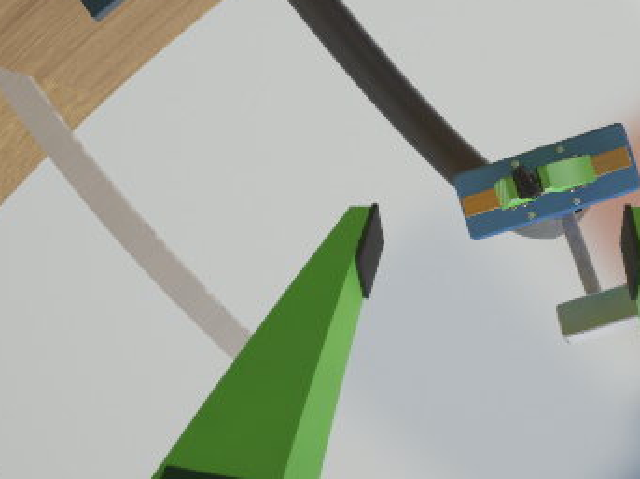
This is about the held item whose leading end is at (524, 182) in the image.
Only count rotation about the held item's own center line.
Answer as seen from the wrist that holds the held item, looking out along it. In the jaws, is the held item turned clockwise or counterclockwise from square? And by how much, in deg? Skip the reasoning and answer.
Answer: clockwise, 18 deg
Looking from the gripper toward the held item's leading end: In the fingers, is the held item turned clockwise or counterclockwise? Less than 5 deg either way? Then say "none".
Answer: clockwise
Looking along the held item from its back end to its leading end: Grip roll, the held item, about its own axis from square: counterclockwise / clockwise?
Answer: clockwise
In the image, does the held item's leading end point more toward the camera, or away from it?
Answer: toward
